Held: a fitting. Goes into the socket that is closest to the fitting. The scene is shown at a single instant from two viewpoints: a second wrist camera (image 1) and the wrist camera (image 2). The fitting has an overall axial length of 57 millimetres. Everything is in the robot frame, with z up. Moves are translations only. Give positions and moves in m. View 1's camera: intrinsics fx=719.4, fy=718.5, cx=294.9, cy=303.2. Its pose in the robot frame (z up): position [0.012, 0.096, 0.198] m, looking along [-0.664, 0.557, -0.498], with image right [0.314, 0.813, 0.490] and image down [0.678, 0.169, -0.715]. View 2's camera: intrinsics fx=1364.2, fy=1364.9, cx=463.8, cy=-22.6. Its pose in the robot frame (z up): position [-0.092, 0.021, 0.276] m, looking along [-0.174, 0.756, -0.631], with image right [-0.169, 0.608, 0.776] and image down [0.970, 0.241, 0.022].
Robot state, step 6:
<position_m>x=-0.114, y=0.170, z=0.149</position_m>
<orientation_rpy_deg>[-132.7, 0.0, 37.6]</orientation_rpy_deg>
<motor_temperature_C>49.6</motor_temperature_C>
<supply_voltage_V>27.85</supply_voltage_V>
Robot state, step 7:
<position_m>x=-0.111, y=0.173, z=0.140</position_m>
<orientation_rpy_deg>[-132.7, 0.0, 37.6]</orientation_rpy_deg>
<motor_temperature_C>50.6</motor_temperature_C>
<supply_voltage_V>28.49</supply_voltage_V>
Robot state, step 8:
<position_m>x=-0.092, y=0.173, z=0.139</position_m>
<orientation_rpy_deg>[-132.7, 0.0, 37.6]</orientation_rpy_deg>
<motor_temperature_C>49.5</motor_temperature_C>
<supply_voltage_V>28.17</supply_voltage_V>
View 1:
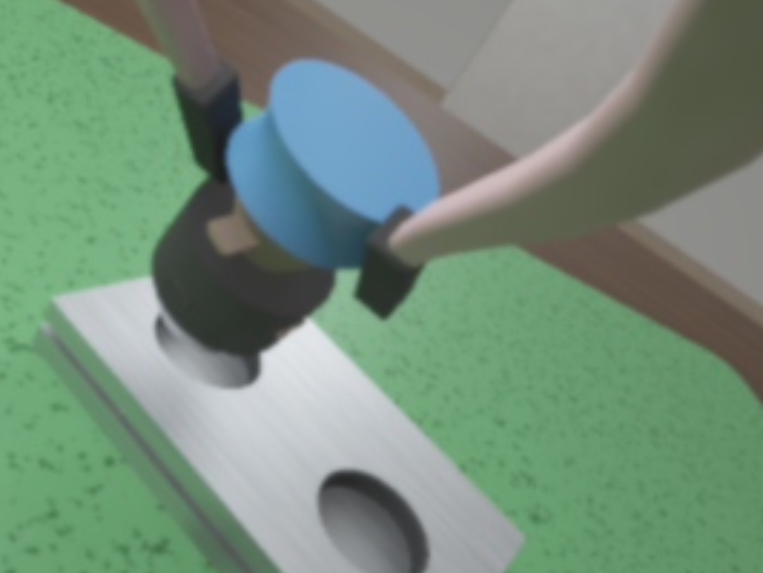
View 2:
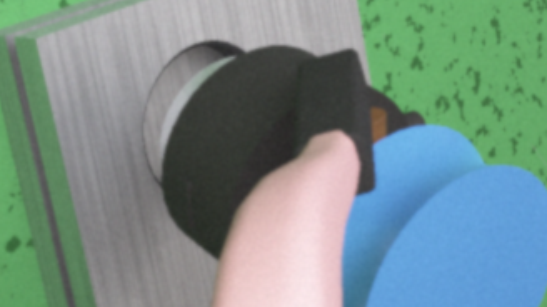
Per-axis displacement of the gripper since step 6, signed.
x=0.022, y=0.003, z=-0.010
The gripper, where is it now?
x=-0.092, y=0.173, z=0.139
